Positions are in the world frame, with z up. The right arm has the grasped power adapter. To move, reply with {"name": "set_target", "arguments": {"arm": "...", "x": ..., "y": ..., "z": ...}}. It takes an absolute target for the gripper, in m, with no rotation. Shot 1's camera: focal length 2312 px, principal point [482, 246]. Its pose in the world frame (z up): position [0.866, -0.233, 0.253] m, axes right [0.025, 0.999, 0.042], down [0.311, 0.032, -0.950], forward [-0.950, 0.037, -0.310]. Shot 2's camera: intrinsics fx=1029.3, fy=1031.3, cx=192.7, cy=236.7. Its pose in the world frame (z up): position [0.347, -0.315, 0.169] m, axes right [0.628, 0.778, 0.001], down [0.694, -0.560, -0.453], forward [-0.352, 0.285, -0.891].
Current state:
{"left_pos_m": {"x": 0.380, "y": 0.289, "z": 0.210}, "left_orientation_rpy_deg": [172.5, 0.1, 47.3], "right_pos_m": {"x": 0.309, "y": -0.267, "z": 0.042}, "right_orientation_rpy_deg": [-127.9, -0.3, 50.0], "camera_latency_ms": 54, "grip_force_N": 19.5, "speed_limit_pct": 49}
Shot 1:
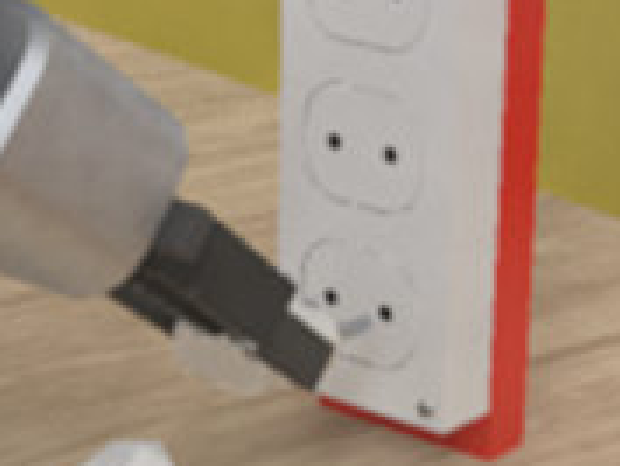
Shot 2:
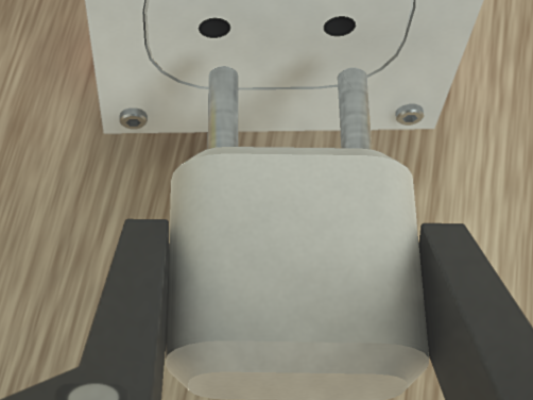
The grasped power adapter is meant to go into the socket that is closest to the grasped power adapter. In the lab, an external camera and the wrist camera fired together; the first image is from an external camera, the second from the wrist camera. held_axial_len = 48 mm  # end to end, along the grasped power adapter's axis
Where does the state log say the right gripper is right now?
{"x": 0.309, "y": -0.267, "z": 0.042}
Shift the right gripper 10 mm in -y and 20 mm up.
{"name": "set_target", "arguments": {"arm": "right", "x": 0.309, "y": -0.277, "z": 0.062}}
